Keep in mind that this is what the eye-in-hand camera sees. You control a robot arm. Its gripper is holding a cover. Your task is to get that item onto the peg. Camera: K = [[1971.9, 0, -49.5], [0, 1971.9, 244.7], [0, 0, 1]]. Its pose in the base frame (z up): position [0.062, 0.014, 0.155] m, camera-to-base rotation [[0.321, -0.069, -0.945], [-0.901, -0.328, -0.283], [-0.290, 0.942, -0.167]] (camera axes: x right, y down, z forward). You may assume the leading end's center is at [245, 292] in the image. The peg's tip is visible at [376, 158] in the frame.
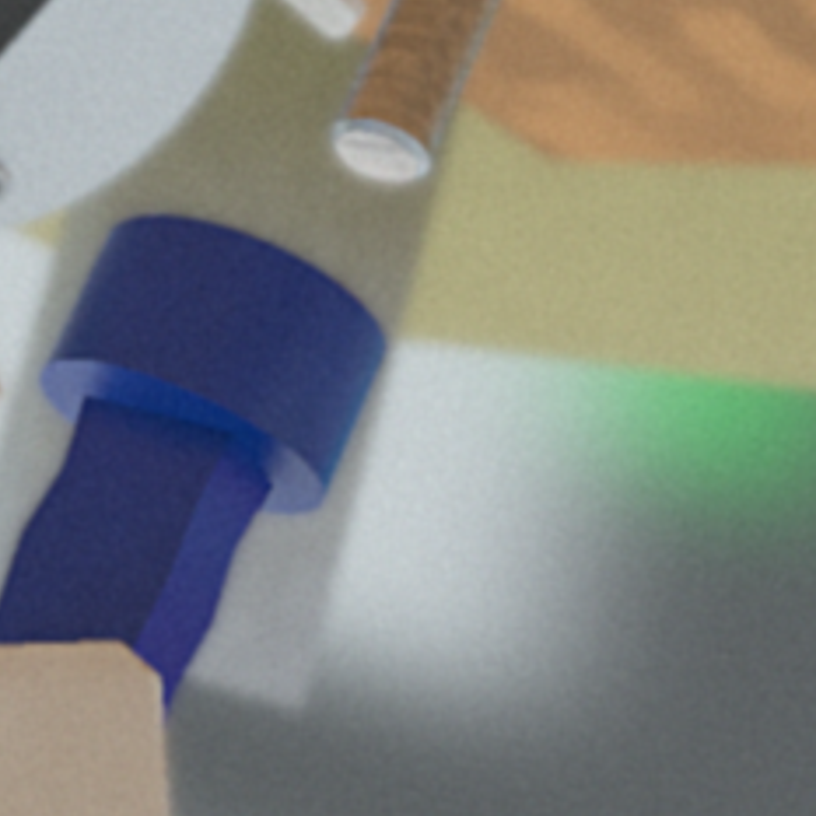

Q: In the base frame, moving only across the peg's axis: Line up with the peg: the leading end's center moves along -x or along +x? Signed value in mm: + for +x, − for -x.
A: 2
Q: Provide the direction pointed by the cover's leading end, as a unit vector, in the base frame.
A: [-0.12, -0.21, -0.97]
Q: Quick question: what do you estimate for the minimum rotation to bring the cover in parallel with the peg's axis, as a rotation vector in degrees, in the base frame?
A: [-2, 3, 0]
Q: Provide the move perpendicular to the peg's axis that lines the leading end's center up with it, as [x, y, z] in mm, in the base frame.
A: [1.8, -3.3, 0.5]
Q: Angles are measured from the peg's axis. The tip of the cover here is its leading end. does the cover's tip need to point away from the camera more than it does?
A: yes
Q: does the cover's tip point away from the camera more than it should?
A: no
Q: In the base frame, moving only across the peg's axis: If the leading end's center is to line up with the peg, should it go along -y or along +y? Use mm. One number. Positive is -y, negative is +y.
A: 3
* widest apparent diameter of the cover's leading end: 304 px
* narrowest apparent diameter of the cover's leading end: 112 px
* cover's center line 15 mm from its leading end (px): [143, 518]
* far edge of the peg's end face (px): [366, 177]
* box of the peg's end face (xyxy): [335, 131, 417, 183]
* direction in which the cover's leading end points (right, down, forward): [0.43, -0.84, 0.33]
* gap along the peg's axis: 12 mm
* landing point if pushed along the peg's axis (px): [317, 135]
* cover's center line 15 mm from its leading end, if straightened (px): [144, 513]
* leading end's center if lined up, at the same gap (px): [305, 317]
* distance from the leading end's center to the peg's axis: 4 mm
